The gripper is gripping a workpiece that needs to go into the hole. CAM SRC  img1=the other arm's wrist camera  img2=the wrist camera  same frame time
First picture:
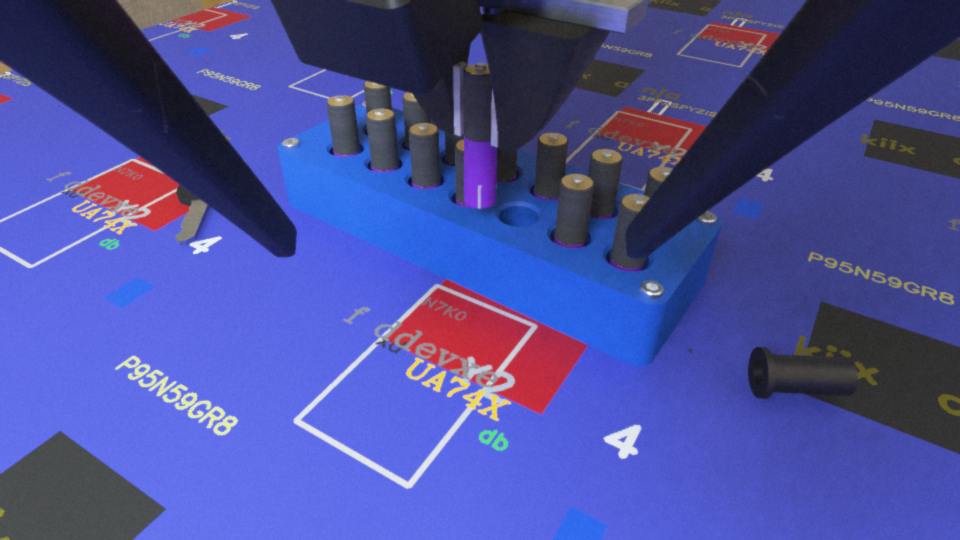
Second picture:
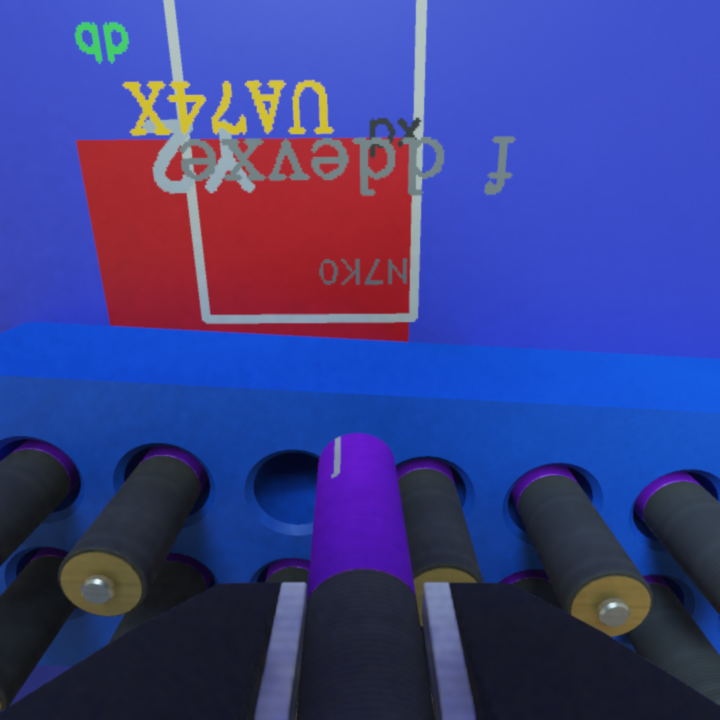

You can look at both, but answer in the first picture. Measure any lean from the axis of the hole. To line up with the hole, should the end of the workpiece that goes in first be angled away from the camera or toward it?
away
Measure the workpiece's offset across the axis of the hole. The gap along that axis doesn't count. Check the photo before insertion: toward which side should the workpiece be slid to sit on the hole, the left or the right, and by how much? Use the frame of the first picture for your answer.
The right, 13 mm
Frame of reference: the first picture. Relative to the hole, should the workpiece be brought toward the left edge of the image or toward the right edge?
It should be brought toward the right edge.
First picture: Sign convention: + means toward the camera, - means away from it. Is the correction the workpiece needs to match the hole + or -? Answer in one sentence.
The correction is -.
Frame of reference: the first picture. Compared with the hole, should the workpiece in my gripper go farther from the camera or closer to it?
It should go farther from the camera.
